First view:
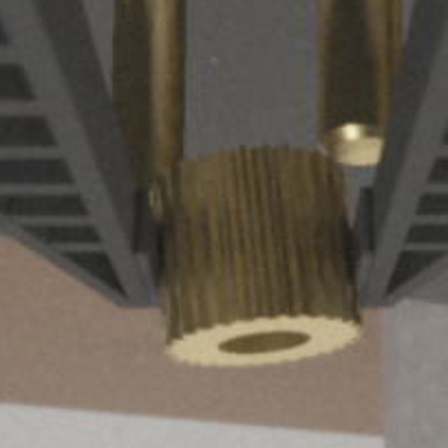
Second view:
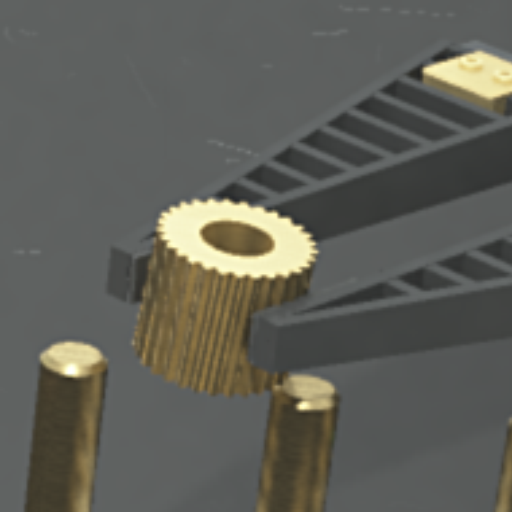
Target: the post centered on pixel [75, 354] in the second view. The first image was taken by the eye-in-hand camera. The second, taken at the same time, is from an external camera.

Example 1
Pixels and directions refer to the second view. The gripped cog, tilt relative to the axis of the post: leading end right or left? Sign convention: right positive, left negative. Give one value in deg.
-4

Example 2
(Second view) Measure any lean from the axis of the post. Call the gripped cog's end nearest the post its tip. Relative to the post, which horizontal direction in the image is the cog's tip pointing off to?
Left

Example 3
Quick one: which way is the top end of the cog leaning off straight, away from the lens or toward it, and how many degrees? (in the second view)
Toward the lens, 4°

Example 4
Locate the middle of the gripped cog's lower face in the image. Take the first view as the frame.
(247, 182)

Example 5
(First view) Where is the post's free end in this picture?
(145, 212)

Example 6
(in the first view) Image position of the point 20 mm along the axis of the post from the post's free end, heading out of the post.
(142, 339)

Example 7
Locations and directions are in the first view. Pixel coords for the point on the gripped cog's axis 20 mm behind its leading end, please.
(262, 321)

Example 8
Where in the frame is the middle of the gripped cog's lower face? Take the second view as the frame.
(211, 356)

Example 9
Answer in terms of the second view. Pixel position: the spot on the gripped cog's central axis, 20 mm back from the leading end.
(233, 254)

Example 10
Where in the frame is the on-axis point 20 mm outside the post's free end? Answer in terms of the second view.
(87, 247)

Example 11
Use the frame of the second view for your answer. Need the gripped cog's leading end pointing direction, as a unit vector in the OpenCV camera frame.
[-0.09, 0.85, 0.52]

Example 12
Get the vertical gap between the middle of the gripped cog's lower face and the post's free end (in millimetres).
1.5 mm

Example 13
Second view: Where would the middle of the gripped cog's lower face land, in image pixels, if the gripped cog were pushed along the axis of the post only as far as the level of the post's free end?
(210, 364)

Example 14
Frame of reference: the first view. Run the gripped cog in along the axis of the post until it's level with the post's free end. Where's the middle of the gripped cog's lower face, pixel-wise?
(247, 172)

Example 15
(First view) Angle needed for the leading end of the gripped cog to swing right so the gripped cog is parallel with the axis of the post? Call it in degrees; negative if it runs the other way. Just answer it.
6

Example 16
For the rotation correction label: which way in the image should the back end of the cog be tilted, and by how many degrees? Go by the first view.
Left, 6°
